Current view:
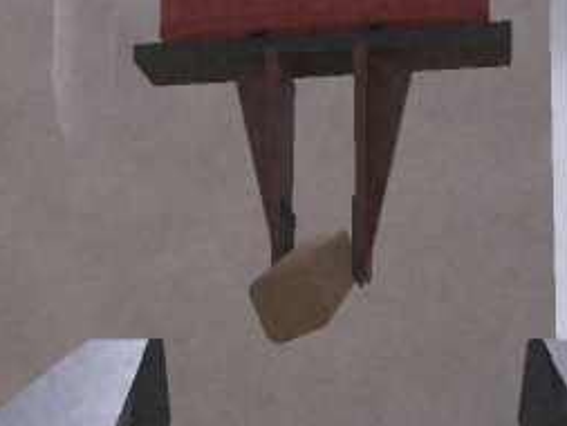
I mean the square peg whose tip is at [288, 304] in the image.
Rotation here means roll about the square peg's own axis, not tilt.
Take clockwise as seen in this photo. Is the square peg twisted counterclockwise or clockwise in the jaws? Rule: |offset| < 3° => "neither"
counterclockwise

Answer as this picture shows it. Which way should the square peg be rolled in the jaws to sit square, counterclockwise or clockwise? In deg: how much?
20° clockwise

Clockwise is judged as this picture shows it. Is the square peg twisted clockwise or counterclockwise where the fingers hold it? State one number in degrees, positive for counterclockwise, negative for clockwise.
20

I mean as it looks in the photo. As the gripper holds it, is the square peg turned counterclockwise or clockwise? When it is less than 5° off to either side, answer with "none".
counterclockwise
